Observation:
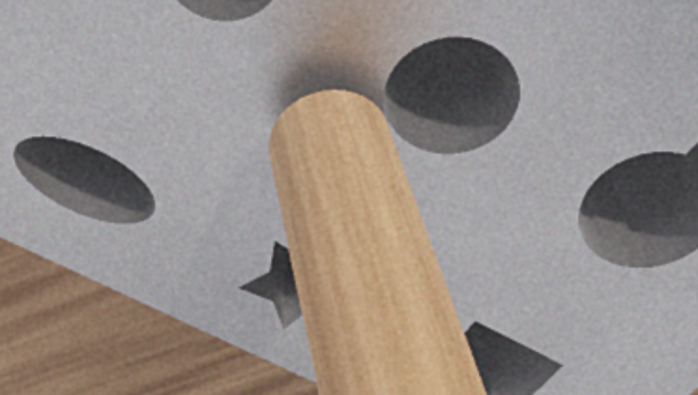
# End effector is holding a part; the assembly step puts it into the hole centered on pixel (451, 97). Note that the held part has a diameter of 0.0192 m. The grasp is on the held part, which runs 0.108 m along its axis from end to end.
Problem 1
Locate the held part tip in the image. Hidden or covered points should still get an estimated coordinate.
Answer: [327, 136]

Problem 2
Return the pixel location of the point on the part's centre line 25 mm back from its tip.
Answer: [354, 231]

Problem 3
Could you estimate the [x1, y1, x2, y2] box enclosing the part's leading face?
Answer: [279, 95, 374, 176]

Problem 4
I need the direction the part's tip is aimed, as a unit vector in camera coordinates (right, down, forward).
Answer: [-0.15, -0.59, 0.80]

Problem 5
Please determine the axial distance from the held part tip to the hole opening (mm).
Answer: 4

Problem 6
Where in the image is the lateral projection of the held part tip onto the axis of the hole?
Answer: [454, 110]

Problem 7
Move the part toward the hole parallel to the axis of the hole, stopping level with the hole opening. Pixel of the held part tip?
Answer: [327, 122]

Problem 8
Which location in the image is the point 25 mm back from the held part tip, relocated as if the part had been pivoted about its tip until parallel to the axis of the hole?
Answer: [327, 232]

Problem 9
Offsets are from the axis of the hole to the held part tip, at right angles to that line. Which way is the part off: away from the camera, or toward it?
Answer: away

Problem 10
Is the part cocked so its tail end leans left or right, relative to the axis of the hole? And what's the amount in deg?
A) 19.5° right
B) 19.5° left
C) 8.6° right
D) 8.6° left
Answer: C

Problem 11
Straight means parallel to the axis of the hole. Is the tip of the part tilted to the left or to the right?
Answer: The tip is tilted to the left.
